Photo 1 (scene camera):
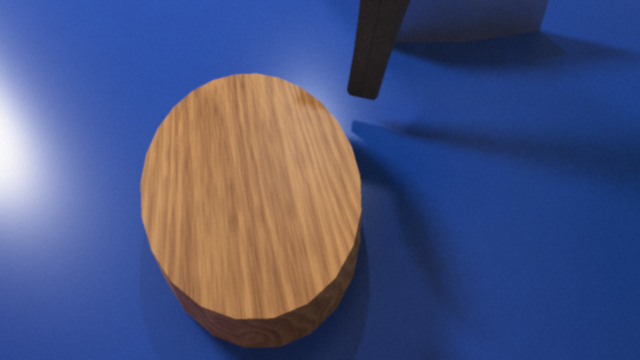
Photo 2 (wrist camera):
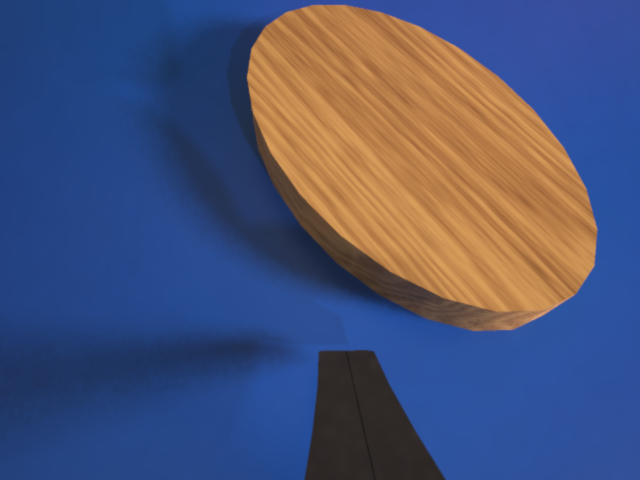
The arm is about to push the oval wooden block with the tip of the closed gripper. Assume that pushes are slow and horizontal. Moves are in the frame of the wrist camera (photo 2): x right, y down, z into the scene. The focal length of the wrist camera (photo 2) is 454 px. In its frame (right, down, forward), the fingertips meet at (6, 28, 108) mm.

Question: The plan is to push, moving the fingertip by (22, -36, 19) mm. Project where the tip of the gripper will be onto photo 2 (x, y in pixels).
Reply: (419, 211)

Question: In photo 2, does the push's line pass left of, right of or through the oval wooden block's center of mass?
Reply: Right of it

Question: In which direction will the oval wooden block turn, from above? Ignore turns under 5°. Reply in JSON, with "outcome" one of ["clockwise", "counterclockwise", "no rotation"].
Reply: {"outcome": "counterclockwise"}
